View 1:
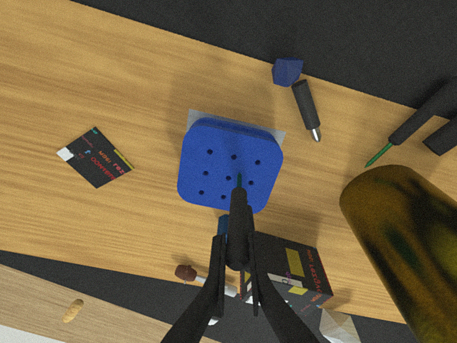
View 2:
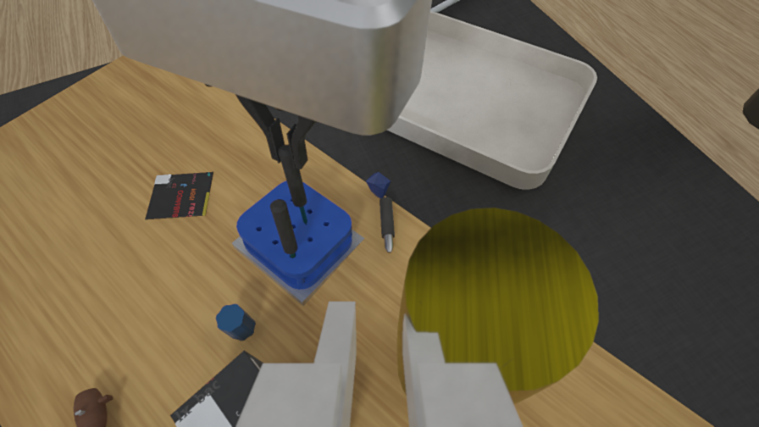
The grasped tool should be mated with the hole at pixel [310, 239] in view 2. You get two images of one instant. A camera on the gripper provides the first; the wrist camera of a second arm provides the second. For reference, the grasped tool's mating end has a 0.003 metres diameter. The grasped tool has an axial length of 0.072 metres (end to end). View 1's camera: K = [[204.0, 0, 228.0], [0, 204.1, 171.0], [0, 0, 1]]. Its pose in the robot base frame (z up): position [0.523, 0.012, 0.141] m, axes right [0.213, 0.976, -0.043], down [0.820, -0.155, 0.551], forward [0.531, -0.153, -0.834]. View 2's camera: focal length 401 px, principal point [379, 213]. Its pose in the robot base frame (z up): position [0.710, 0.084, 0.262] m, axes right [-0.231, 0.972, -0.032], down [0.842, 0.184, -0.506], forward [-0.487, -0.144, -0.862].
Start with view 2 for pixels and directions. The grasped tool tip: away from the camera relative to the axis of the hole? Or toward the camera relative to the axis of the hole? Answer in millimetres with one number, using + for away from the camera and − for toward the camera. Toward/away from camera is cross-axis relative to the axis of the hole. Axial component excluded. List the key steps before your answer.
View 2: tip at [306, 224], hole at [310, 239]
View 1: tip at [239, 172], hole at [251, 183]
Let g be the gap along the axis, d the offset away from view 2's camera, and s the offset to the right in view 2
s ≈ -0.6 mm
In view 2 it looks 9.8 mm out along the axis: 0.53 g + 0.84 d = 9.8
In view 1 it looks -8.2 mm out along the axis: 0.52 g - 0.74 d - 0.43 s = -8.2
Solving: g = 0.2 mm, d = 11.6 mm
Answer: 11.6
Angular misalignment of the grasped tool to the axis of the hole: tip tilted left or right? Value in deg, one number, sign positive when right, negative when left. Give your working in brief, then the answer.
Tip at [306, 224]
50 mm back along its center line: [293, 175]
If it were straight, that would be at [296, 176]
The difference has a component of 2.9 px left
At about 1.78 px/mm, that's 2.9 / 1.78 = 1.6 mm
Its tail end leans asin(1.6 / 50) = 2° that way, so its tip points right
Answer: 2
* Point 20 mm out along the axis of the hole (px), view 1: [253, 200]
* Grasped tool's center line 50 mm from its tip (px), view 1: [238, 224]
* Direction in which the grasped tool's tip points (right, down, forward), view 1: [0.06, -0.46, 0.89]
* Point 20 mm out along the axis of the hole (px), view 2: [306, 222]
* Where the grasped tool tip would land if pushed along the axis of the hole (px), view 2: [306, 225]
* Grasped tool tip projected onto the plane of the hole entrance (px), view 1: [239, 172]
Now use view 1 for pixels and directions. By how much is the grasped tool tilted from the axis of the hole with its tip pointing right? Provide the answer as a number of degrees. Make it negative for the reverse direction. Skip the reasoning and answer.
2
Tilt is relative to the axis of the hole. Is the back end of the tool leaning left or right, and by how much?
Left, 2°
